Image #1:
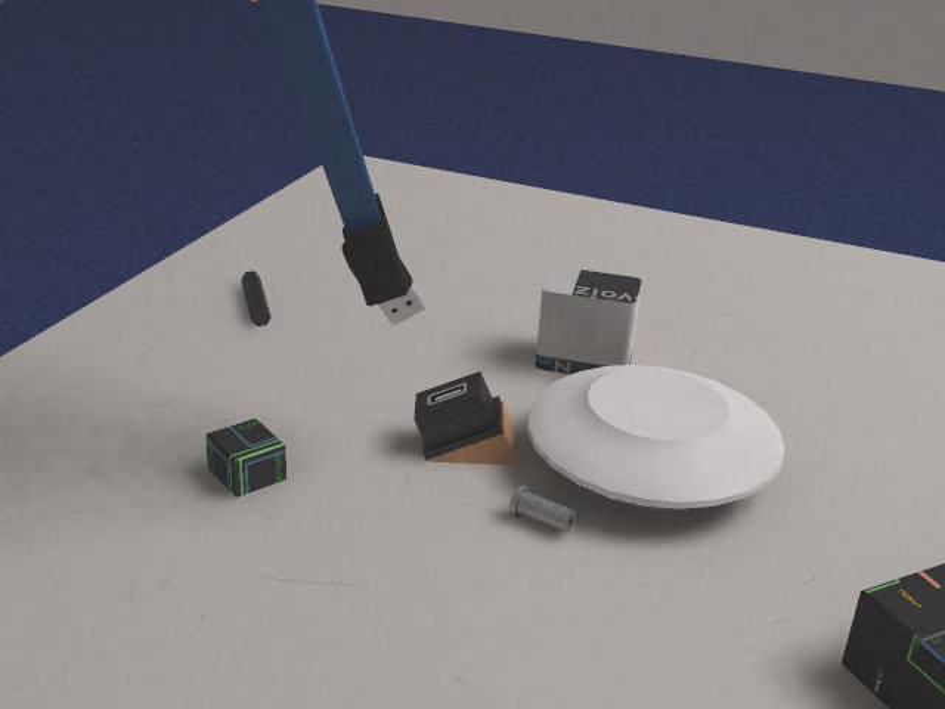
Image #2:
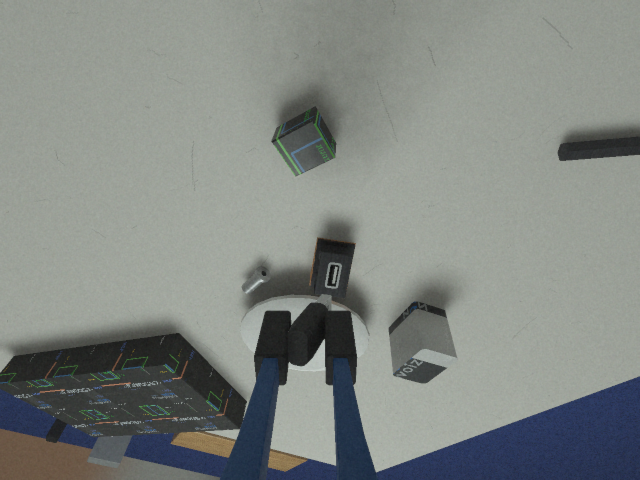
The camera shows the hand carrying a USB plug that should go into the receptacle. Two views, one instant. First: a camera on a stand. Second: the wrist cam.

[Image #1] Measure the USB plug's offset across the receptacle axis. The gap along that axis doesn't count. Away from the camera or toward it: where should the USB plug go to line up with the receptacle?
Away from it
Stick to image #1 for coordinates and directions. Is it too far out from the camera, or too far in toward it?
Too far in toward the camera, 4.2 mm.
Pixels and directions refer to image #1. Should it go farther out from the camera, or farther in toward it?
Farther out from the camera, 4.2 mm.
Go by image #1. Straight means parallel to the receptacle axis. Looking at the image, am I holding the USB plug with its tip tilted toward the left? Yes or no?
No
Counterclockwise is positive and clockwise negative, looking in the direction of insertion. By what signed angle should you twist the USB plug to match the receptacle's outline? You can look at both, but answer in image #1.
-9°
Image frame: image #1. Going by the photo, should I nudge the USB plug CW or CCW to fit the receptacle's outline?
Nudge it 9° CW.
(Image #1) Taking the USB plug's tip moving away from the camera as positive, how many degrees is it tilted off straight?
17°
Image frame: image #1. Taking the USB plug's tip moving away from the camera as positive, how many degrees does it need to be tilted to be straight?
-17°
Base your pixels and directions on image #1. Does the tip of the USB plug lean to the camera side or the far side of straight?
It leans to the far side, by 17°.
